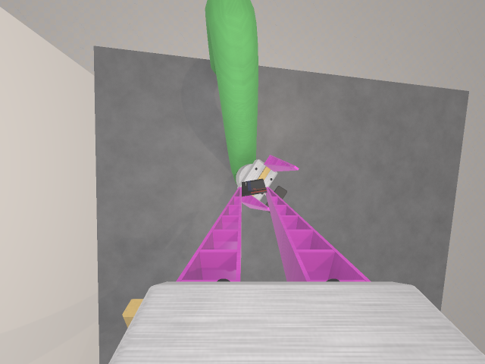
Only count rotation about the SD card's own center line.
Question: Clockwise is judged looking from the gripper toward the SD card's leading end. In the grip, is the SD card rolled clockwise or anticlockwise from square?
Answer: anticlockwise
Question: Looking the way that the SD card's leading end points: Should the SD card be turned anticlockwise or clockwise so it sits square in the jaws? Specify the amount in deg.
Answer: clockwise, 10.5 deg
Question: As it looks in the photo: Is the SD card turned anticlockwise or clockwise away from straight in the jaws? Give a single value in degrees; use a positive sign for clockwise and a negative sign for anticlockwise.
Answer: -10.5
